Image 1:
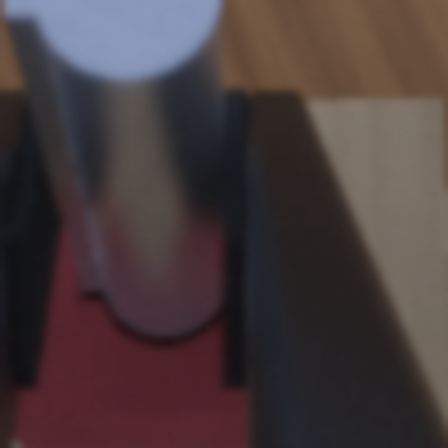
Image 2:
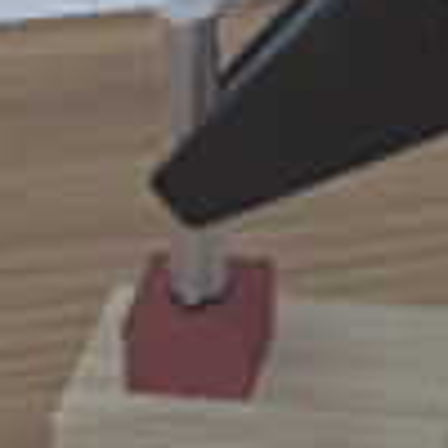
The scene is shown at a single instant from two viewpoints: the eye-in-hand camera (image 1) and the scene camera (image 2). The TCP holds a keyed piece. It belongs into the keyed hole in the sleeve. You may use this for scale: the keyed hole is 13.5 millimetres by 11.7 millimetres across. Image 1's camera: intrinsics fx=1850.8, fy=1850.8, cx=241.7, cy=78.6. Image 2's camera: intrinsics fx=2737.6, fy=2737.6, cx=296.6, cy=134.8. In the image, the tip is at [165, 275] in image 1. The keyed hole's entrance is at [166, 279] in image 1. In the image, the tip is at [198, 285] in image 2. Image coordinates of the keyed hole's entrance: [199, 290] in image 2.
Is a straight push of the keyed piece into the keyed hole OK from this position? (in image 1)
Yes. It's lined up and straight, so slide it straight in.
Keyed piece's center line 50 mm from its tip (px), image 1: [135, 54]
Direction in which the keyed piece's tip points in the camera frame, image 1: [0.00, 0.39, 0.92]
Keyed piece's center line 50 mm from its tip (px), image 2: [188, 53]
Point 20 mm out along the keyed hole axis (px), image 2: [195, 200]
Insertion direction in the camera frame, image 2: [0.02, 0.89, 0.45]
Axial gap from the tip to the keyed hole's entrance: 1 mm
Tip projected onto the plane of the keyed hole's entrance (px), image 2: [198, 290]
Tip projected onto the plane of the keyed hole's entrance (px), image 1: [165, 279]
